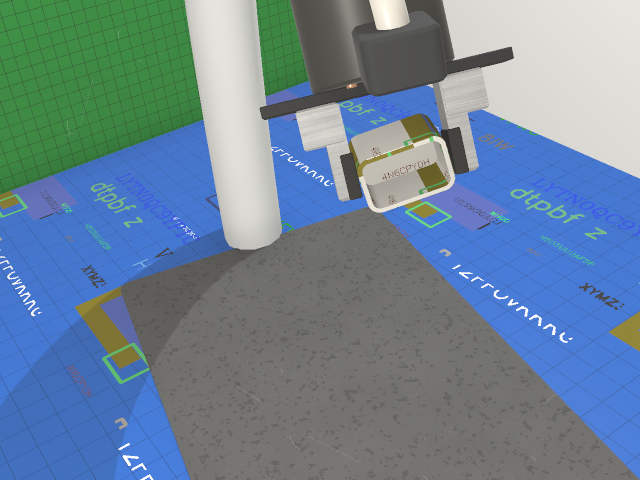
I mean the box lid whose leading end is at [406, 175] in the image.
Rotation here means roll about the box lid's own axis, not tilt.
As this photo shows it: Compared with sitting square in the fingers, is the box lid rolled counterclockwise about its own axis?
Yes
